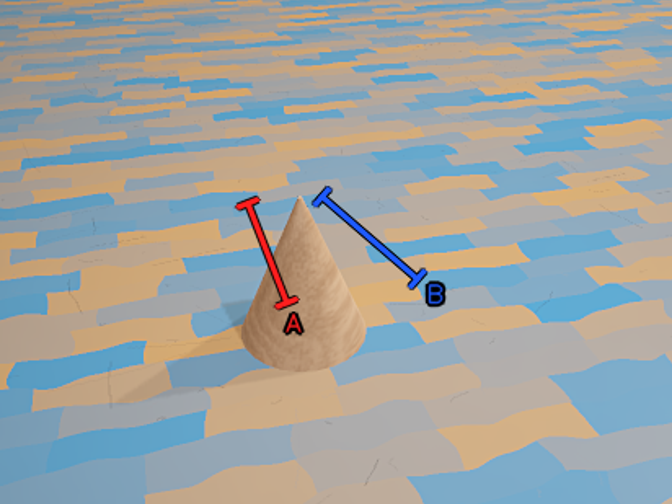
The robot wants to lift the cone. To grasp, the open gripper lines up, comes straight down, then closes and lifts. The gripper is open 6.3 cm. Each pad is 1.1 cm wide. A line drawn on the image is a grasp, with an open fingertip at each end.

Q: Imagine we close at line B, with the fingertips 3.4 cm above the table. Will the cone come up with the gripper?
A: No.
